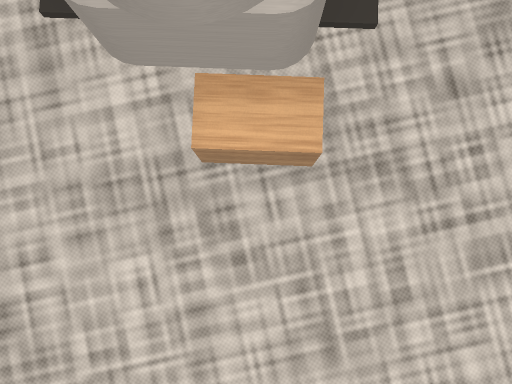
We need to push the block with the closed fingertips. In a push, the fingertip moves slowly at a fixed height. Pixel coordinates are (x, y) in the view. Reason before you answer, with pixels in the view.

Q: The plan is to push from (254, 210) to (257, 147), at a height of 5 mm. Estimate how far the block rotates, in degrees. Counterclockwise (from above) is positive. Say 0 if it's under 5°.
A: Center of mass: (258, 123)
The line of the push goes through the center of mass.
That leaves almost no lever to turn it.
Answer: 0
